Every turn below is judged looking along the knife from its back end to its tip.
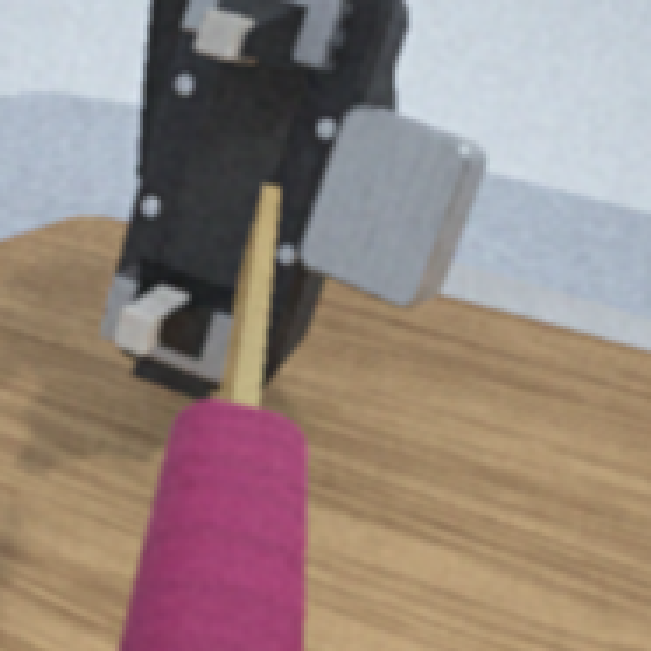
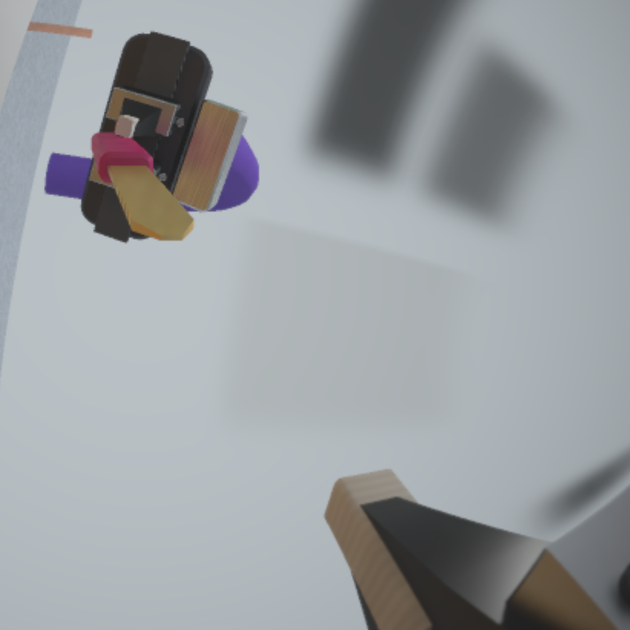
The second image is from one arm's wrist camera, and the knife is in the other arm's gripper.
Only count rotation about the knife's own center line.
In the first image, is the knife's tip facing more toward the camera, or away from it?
Away
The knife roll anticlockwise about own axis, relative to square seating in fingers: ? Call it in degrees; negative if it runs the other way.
-14
